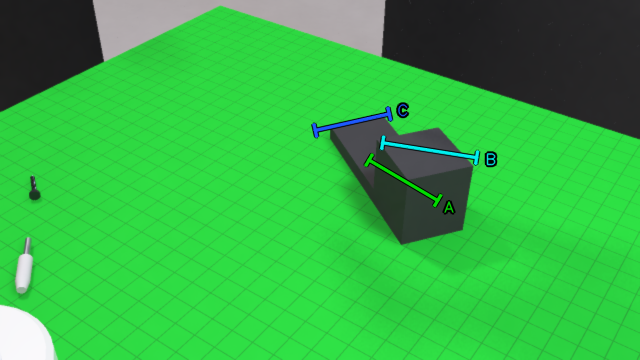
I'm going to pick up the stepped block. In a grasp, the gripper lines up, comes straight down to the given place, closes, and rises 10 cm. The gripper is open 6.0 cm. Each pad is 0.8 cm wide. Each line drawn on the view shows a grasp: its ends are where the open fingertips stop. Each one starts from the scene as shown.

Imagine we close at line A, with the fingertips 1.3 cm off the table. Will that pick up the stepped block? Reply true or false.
false

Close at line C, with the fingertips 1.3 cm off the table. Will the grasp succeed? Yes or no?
No
